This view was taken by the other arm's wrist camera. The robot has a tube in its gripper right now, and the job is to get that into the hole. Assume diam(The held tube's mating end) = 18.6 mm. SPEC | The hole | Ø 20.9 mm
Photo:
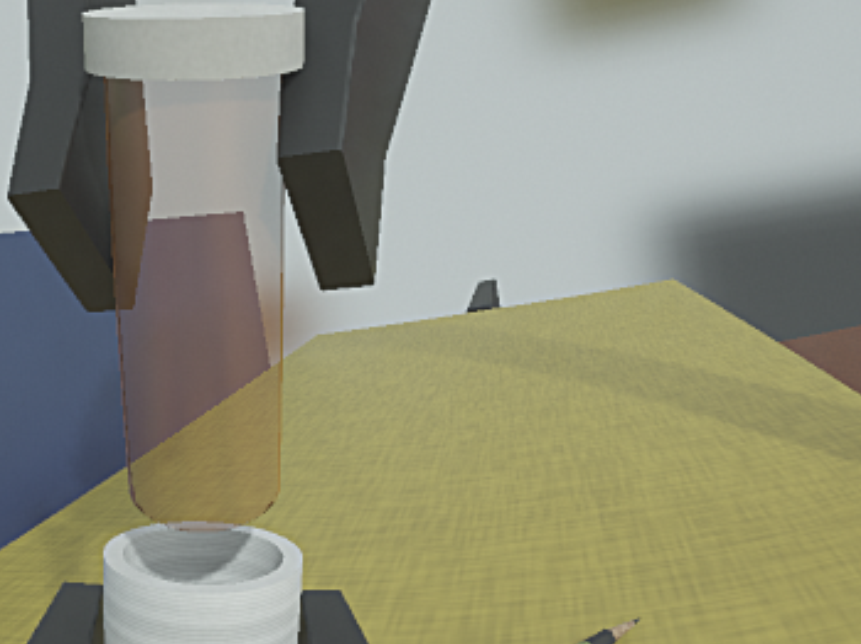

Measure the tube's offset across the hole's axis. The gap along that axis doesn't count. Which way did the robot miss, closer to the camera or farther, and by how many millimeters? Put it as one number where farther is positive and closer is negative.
-3.3 mm

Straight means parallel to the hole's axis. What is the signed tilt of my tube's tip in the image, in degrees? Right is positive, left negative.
3°

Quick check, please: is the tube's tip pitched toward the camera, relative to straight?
No

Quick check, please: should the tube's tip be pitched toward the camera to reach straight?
Yes
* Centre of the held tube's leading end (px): (204, 491)
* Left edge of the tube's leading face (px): (137, 491)
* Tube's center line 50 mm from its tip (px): (194, 82)
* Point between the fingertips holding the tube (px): (196, 242)
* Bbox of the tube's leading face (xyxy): [137, 454, 272, 532]
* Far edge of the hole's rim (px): (204, 527)
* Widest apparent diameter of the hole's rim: 161 px
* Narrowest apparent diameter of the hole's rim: 57 px
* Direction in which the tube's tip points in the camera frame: [0.01, 0.95, 0.32]
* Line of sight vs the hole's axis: 69°
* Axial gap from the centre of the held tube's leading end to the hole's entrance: 9.7 mm
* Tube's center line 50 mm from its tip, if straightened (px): (217, 84)
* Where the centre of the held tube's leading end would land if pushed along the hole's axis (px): (202, 562)
